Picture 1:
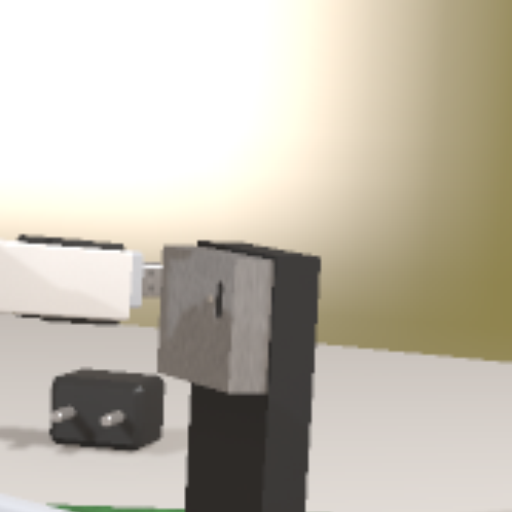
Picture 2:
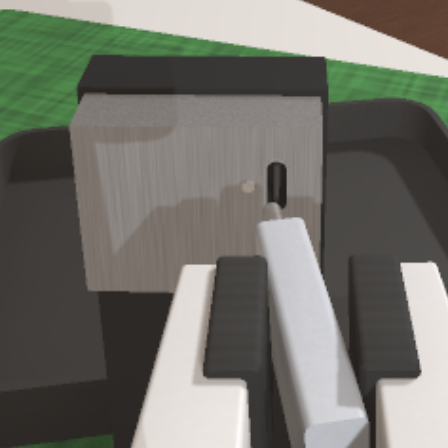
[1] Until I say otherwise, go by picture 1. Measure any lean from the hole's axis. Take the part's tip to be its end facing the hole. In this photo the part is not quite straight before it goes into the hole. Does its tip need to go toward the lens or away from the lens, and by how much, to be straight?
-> Toward the lens, 10°
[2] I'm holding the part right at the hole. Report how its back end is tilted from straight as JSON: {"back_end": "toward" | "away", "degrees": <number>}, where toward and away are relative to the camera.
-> {"back_end": "toward", "degrees": 10}
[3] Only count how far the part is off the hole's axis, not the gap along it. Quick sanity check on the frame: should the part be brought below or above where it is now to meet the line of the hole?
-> Below
